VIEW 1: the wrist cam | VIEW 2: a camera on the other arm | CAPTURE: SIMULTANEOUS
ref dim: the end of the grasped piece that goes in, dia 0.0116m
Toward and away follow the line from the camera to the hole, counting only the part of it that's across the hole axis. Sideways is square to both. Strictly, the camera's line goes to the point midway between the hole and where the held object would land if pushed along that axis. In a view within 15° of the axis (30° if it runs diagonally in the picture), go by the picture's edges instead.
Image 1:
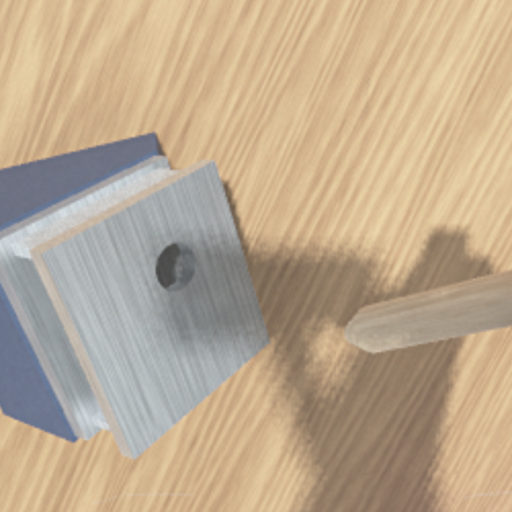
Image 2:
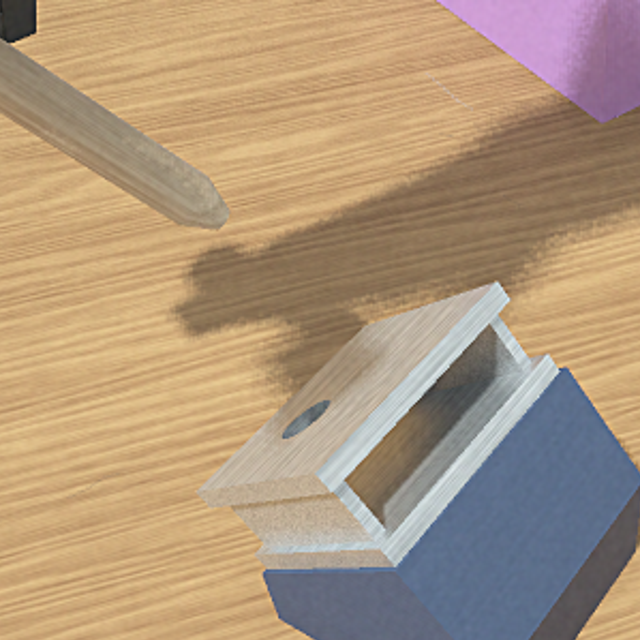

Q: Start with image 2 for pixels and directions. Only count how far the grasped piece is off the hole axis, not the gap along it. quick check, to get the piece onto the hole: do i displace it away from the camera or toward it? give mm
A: toward the camera, 23.8 mm

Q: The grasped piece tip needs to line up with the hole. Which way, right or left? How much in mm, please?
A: 12.6 mm left

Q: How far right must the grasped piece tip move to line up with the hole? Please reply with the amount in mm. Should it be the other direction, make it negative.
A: -12.6

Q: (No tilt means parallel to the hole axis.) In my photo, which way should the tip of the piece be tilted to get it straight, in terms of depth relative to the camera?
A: Toward the camera

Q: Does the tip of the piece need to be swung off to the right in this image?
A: No.

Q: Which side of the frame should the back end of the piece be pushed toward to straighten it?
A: Right
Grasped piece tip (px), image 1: [351, 333]
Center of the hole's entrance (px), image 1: [176, 266]
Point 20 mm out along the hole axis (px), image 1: [235, 278]
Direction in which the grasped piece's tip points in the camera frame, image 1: [-0.76, 0.23, 0.61]
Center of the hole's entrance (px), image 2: [306, 419]
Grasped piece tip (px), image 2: [223, 220]
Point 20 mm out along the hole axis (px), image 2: [239, 340]
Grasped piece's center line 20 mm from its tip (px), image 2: [133, 162]
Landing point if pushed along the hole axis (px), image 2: [337, 362]
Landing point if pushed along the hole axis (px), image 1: [242, 309]

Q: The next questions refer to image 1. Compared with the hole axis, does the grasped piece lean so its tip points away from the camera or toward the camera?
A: Away
